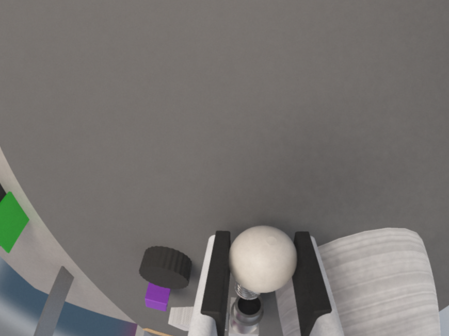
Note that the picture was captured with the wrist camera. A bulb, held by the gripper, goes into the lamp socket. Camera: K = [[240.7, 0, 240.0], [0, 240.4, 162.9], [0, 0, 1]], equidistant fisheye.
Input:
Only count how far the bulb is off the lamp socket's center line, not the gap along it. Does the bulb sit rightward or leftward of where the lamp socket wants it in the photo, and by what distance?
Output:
Leftward, 2.9 mm
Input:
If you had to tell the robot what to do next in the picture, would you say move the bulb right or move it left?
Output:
I'd say move it right.
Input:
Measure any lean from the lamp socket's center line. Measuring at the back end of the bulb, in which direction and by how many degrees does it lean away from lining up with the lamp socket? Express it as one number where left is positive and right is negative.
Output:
-6°
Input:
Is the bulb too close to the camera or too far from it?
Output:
Too close
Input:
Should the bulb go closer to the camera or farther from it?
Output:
Farther
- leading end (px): (248, 287)
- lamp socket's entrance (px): (249, 304)
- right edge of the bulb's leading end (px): (261, 291)
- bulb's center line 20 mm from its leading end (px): (256, 270)
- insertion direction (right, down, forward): [-0.06, 0.79, 0.61]
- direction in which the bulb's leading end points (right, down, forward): [-0.16, 0.78, 0.61]
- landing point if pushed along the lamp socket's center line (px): (243, 307)
